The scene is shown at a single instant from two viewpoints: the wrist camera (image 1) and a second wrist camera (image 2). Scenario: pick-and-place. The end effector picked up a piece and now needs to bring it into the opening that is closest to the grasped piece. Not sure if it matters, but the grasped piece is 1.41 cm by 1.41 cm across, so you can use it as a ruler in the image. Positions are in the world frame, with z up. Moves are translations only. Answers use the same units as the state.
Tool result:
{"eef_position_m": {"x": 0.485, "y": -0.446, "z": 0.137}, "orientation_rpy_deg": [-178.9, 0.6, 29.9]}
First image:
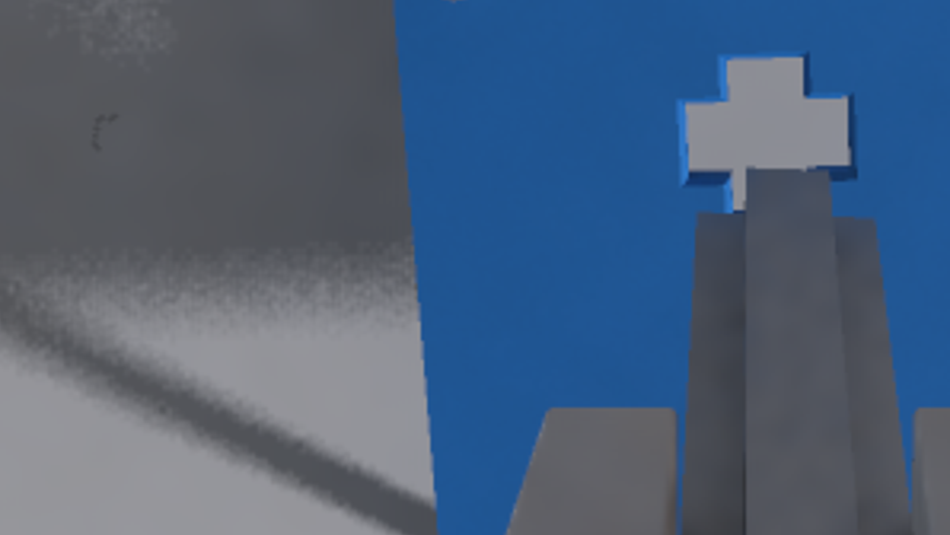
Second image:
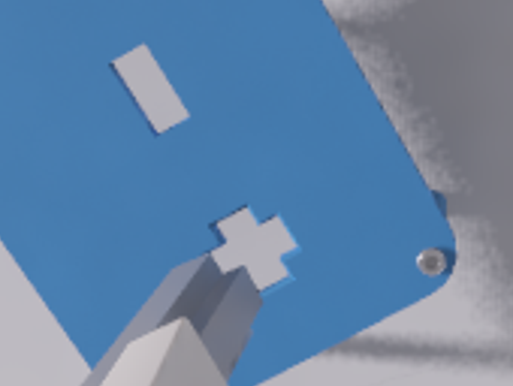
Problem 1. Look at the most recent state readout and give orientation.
[-178.9, 0.6, 29.9]

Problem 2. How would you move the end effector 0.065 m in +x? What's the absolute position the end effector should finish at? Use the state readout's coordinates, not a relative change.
{"x": 0.550, "y": -0.446, "z": 0.137}
